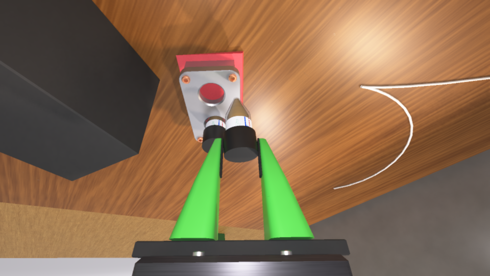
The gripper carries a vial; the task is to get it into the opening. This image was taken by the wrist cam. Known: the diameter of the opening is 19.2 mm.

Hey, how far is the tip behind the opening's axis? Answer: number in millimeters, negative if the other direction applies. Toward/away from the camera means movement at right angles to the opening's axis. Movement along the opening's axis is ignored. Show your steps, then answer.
Tip at (236, 99), opening at (211, 95)
Gap along the axis ≈ 10.1 mm
Pushed straight in, it lands at (235, 91)
Its miss has a component of 4.2 px toward the viewer
Scale that way ≈ 1.1 px/mm
Offset = 4.2 / 1.1 = 3.8 mm
Answer: -3.8

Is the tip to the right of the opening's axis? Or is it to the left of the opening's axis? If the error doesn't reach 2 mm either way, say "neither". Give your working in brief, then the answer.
Tip at (236, 99), opening at (211, 95)
Gap along the axis ≈ 10.1 mm
Pushed straight in, it lands at (235, 91)
Its miss has a component of 24.0 px to the right
Scale that way ≈ 1.31 px/mm
Offset = 24.0 / 1.31 = 18.3 mm
Answer: Right

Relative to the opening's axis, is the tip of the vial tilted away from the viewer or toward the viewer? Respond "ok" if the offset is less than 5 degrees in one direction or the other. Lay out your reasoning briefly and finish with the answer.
If it were straight, the vial would be seen about 36° from end-on
It's seen about 47° from end-on
Its tail end leans 47 - 36 = 11° away from the viewer, so its tip points toward the viewer
Answer: Toward
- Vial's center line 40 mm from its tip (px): (240, 147)
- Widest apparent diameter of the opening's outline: 25 px
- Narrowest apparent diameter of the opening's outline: 21 px
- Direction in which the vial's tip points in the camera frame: [-0.08, -0.85, 0.53]
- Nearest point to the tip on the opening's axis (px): (211, 103)
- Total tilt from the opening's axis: 11 degrees
